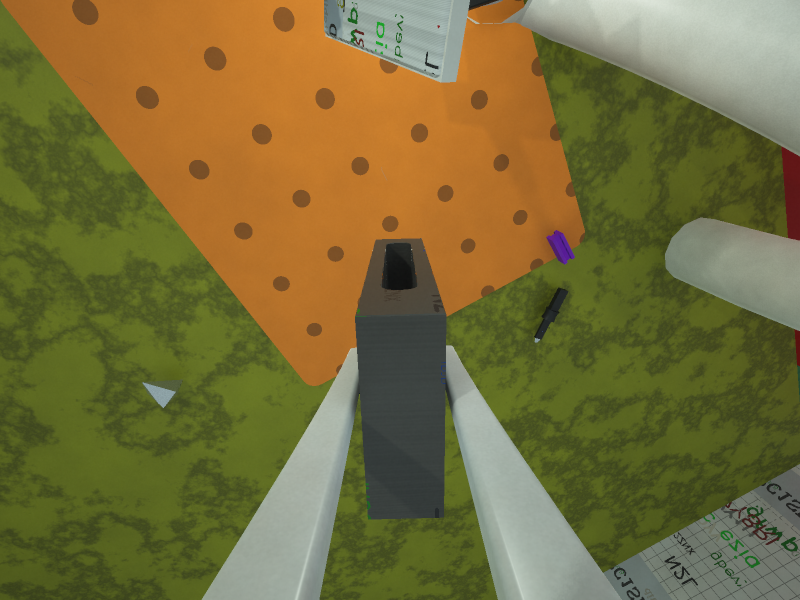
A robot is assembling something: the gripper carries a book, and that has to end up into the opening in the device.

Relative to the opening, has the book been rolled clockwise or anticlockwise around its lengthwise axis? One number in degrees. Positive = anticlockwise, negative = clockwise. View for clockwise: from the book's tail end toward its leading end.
35.1

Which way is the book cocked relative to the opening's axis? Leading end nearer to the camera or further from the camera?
further

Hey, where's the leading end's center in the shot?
(380, 55)

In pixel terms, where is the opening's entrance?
(398, 260)

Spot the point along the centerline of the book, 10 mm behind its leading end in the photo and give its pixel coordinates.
(383, 13)

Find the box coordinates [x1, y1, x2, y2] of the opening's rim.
[381, 242, 417, 289]

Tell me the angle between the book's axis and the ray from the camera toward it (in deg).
81.1

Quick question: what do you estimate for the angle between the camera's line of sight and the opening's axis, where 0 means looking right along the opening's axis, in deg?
76.7

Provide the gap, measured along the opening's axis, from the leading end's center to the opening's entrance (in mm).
61.0

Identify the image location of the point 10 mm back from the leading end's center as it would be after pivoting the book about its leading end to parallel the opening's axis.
(378, 15)

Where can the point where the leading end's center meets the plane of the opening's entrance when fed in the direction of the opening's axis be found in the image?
(387, 260)
